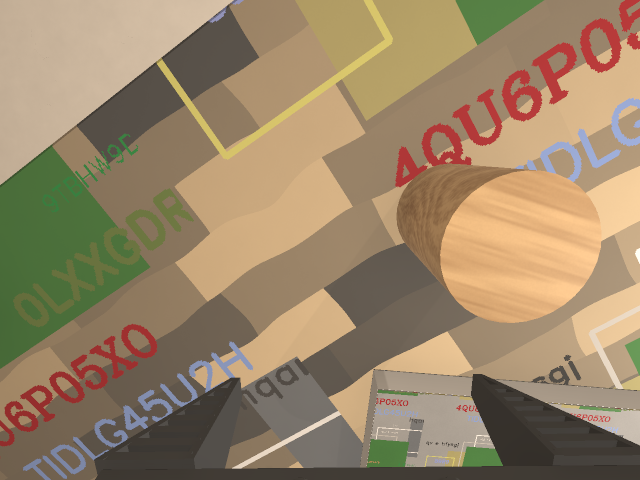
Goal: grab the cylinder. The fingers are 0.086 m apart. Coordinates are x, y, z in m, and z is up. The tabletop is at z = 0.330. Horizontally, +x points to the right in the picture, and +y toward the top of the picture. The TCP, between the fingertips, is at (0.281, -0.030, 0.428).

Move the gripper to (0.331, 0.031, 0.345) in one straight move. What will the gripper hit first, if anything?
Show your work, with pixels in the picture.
Path of the gripper's tip: (355, 386) to (434, 196)
Height above the table: 0.098 m to 0.015 m
After 0.024 m, a finger hits the cylinder at (495, 321).
Answer: The cylinder
